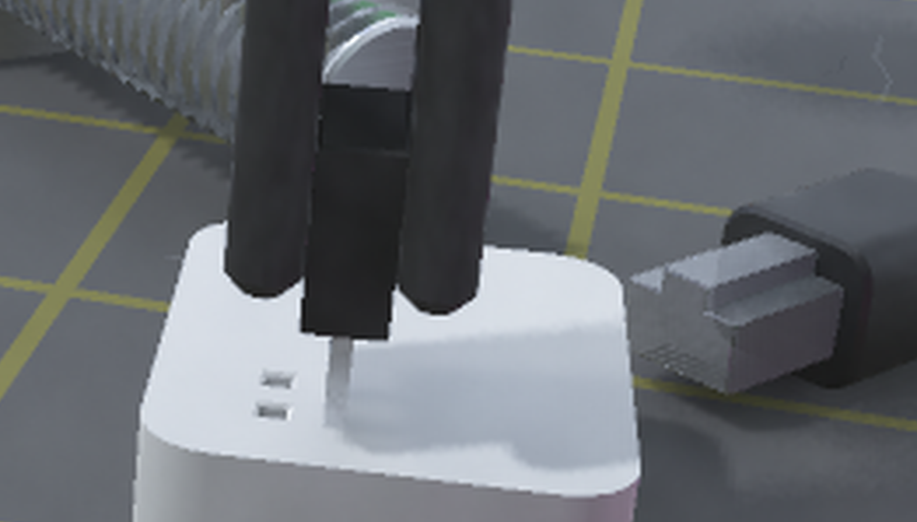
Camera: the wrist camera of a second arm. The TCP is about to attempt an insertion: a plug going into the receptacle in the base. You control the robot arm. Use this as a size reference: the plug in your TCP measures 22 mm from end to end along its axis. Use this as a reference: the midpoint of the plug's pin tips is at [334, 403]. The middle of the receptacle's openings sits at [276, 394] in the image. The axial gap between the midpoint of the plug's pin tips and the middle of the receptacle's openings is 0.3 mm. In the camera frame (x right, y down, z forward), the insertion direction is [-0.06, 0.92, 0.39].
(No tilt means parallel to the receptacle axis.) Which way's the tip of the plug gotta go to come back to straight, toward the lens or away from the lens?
Toward
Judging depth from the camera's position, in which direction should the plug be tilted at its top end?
Away from the camera's position
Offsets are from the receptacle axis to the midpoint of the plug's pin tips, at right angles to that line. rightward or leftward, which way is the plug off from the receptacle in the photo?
rightward
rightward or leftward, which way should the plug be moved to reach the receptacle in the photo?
leftward
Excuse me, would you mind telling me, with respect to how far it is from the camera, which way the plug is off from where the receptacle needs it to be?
Too near the camera
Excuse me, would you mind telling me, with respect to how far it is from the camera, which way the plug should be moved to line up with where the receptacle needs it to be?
Farther from the camera
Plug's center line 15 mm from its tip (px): [355, 212]
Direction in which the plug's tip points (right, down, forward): [-0.05, 0.90, 0.44]
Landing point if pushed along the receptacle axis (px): [334, 407]
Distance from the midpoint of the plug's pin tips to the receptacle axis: 4.4 mm
